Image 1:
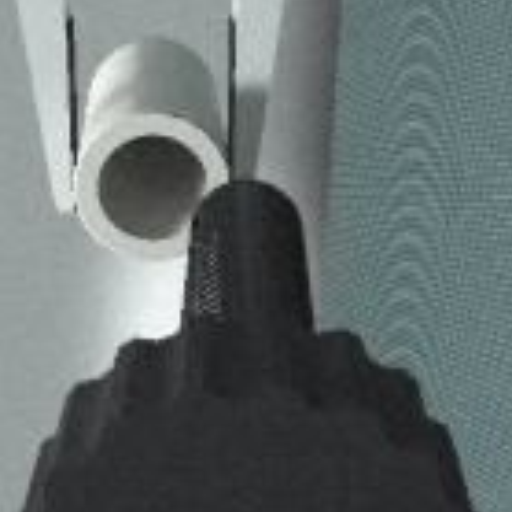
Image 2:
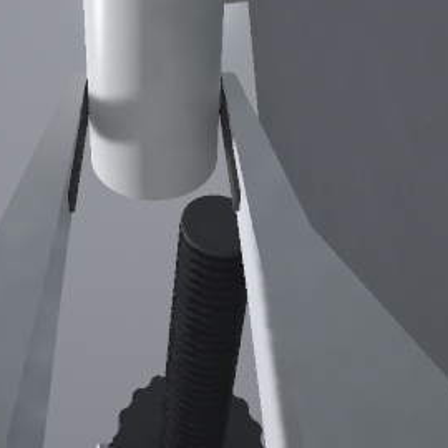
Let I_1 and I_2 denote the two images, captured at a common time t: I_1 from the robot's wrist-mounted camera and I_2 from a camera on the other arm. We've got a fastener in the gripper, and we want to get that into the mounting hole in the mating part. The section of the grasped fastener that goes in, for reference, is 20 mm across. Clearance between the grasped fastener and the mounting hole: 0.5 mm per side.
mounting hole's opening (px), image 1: [153, 188]
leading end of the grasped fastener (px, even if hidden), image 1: [246, 230]
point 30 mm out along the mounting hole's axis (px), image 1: [152, 243]
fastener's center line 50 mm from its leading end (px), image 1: [247, 350]
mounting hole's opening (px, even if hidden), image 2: [154, 154]
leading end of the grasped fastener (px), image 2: [219, 221]
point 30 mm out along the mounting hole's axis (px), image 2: [154, 249]
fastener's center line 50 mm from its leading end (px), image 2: [201, 356]
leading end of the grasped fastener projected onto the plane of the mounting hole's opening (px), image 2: [222, 152]
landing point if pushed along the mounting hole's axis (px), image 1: [239, 191]

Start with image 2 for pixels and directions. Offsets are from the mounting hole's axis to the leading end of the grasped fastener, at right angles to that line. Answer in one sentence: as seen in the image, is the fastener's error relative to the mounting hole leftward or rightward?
Its error is rightward.

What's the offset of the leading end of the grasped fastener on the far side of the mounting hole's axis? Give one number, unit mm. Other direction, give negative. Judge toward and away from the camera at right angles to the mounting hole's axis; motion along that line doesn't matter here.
1.9

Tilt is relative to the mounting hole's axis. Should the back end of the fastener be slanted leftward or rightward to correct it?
It should be slanted rightward.

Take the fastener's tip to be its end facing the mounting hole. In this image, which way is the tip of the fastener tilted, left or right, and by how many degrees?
Right, 3 degrees
